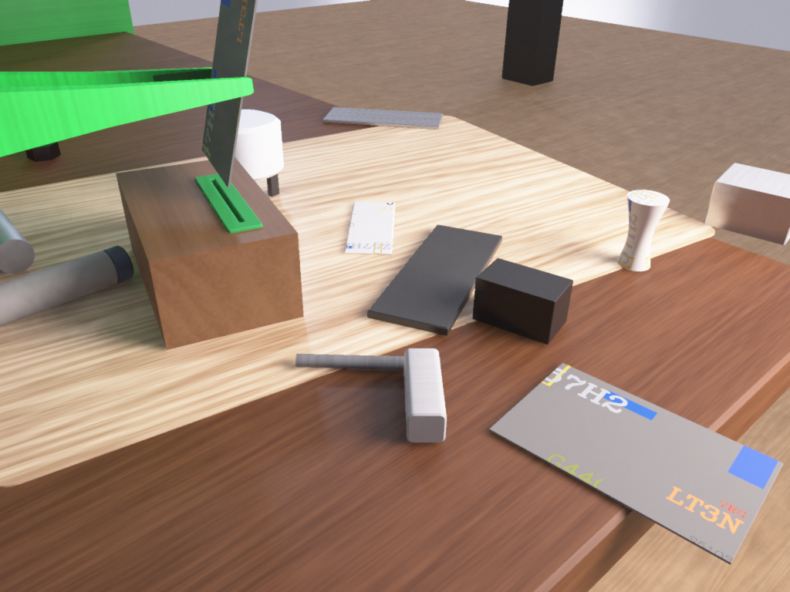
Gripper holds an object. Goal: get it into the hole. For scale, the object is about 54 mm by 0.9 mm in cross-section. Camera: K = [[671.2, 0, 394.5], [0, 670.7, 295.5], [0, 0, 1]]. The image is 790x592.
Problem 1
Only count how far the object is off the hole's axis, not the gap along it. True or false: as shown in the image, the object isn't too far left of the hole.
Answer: False
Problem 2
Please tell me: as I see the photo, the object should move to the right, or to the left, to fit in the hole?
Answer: To the right
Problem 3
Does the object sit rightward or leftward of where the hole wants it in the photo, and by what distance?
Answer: Leftward, 3.3 mm
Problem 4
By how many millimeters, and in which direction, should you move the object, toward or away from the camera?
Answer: 22.2 mm toward the camera
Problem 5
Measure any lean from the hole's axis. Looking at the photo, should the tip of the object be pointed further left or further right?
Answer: It should be pointed further right.
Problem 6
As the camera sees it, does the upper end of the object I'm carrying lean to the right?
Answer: Yes
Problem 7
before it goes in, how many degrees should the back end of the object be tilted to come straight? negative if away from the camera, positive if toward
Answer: +2°
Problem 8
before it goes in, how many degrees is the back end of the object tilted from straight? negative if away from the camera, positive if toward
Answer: -2°
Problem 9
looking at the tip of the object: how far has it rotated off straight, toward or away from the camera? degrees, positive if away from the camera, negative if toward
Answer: -2°
